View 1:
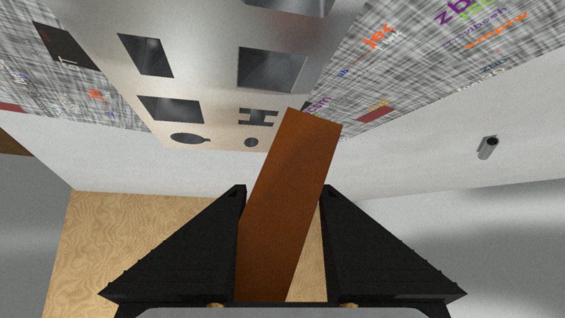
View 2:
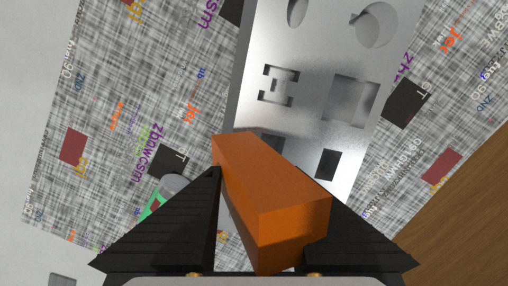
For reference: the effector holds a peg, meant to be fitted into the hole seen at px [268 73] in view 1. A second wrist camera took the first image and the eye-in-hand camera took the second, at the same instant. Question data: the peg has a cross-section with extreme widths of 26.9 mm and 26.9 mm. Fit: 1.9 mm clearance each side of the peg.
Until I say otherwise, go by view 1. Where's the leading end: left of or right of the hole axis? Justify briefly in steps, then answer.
Leading end at (311, 128), hole at (268, 73)
Gap along the axis ≈ 26.7 mm
Pushed straight in, it lands at (309, 83)
Its miss has a component of 40.1 px right
Scale that way ≈ 1.9 px/mm
Offset = 40.1 / 1.9 = 21.1 mm
So: right
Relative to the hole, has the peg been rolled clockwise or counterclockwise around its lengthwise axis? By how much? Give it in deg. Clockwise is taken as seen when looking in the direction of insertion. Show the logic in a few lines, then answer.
Across its leading end, its midline runs from (287, 120) to (336, 137)
Matched to the hole, that would run from (287, 117) to (334, 139)
So it's rolled about 12° counterclockwise
So: counterclockwise, 12°
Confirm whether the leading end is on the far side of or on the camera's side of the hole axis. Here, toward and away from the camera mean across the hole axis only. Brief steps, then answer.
View 1: leading end at (311, 128), hole at (268, 73)
View 2: leading end at (231, 151), hole at (262, 151)
Let g be the gap along the axis, d the offset away from view 1's camera, and s the offset to the right in view 1
s ≈ 21.1 mm
In view 1 it looks 26.3 mm out along the axis: 0.81 g + 0.58 d - 0.06 s = 26.3
In view 2 it looks -1.4 mm out along the axis: 0.33 g - 0.94 d - 0.04 s = -1.4
Solving: g = 26.9 mm, d = 10.0 mm
So: far side
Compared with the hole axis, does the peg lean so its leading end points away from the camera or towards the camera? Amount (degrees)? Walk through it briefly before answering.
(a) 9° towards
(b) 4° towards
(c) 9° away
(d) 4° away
If it were straight, the peg would be seen about 67° from end-on
It's seen about 63° from end-on
Its back end leans 67 - 63 = 4° towards the camera, so its leading end points away from the camera
So: d
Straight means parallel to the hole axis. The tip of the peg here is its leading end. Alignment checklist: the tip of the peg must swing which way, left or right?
left
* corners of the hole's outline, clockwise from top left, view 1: (239, 47), (307, 56), (290, 92), (237, 86)
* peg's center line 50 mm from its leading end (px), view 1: (276, 222)
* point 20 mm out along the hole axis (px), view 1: (268, 108)
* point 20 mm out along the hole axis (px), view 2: (263, 160)
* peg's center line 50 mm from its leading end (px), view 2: (260, 190)
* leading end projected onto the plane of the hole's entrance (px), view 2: (235, 140)
